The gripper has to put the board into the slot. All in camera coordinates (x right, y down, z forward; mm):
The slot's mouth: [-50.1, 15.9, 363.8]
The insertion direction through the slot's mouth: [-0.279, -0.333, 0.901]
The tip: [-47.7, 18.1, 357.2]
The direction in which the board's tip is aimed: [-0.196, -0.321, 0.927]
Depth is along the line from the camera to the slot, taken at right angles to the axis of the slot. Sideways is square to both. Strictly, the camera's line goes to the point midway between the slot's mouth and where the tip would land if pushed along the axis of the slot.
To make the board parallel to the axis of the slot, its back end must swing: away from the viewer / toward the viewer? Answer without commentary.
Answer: Away
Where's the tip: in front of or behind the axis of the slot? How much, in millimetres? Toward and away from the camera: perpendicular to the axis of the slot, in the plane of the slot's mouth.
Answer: 0 mm
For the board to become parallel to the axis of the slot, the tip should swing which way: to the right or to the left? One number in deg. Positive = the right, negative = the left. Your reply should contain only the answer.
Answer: -4
